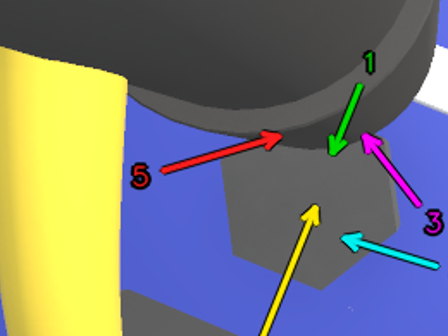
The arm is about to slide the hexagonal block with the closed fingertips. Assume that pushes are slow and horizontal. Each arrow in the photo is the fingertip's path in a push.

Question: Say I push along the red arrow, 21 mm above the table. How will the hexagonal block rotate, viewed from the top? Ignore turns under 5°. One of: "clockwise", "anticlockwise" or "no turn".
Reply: clockwise
